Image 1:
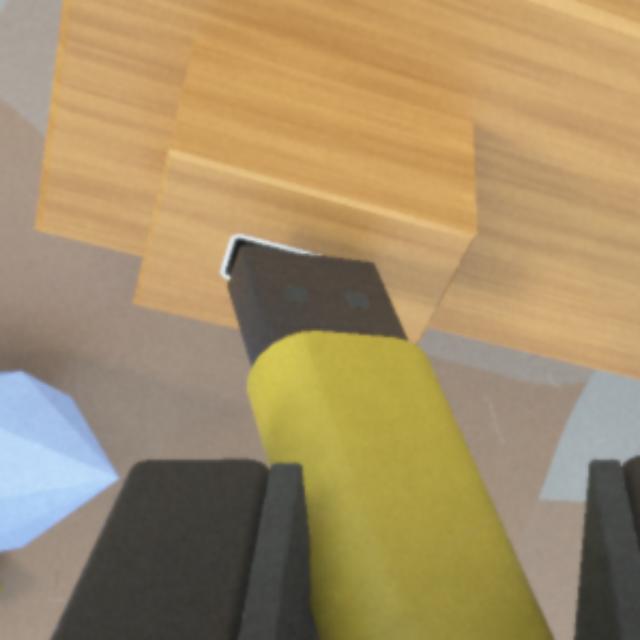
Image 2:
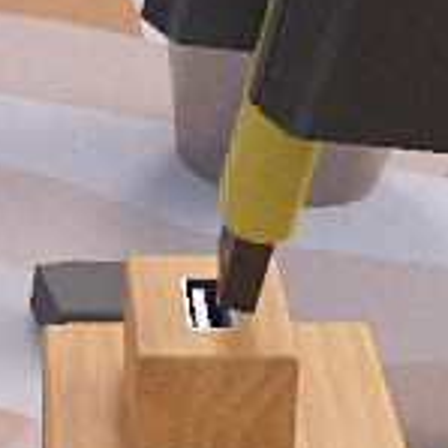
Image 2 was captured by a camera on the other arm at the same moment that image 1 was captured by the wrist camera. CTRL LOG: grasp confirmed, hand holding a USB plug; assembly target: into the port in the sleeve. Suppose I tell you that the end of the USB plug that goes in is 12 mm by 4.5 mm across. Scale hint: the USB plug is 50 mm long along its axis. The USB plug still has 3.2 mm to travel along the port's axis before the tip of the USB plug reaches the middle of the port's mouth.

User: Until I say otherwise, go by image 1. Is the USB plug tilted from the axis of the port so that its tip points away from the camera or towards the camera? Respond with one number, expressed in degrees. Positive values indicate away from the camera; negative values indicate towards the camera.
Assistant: 6
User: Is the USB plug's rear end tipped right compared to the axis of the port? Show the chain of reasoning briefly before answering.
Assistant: Tip at (301, 273)
30 mm back along its center line: (408, 561)
If it were straight, that would be at (268, 591)
The difference has a component of 135.7 px right
At about 15.08 px/mm, that's 135.7 / 15.08 = 9.0 mm
Its rear end leans asin(9.0 / 30) = 17° that way, so its tip points left
Final answer: yes
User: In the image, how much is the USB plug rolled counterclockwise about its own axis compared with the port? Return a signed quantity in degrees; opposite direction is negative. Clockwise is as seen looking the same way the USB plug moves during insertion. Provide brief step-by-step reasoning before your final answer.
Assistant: Across its tip, its midline runs from (232, 265) to (366, 280)
Matched to the port, that would run from (231, 269) to (367, 277)
So it's rolled about 4° clockwise
Final answer: -4
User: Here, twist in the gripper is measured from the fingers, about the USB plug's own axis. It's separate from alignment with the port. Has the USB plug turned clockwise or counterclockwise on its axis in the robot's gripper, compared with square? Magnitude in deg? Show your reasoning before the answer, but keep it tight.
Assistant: Across its tip, its midline runs from (232, 265) to (366, 280)
Square in the fingers, that would run from (230, 289) to (370, 257)
So it's rolled about 25° clockwise
Final answer: clockwise, 25°
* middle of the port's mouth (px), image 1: (299, 273)
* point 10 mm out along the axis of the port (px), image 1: (289, 359)
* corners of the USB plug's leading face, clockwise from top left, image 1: (240, 243), (375, 260), (357, 300), (225, 286)
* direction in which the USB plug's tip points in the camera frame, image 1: [-0.32, -0.70, 0.64]
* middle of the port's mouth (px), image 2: (208, 302)
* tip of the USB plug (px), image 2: (235, 277)
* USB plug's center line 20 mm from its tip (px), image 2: (271, 153)
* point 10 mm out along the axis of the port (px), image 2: (210, 228)
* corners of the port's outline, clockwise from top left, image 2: (184, 279), (223, 279), (233, 327), (191, 327)
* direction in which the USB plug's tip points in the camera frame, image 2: [-0.12, 0.77, 0.63]
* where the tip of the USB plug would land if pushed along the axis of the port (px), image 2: (234, 301)
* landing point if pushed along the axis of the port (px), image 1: (304, 246)
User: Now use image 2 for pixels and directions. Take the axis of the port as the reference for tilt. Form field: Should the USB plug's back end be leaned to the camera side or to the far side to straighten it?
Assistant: The back end should be leaned 15° to the far side.
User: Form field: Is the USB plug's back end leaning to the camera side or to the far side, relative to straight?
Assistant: The back end leans 15° to the camera side.
